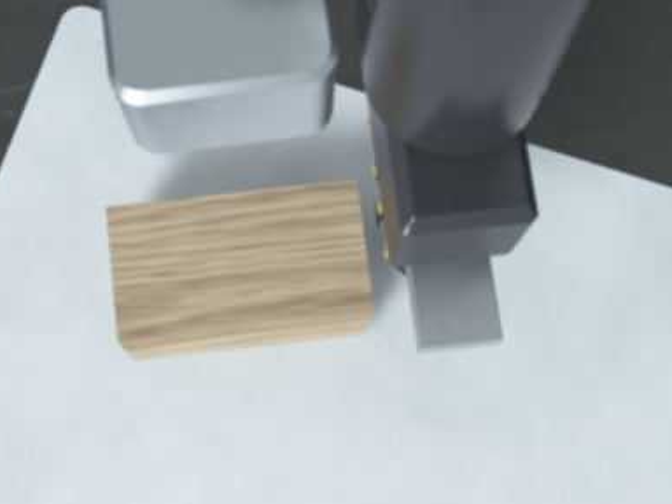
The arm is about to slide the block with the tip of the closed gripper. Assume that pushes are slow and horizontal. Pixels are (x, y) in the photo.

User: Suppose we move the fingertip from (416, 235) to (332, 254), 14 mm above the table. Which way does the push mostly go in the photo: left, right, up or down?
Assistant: left

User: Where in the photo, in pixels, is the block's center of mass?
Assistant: (241, 273)

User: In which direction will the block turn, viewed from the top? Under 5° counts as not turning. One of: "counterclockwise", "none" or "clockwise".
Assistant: none
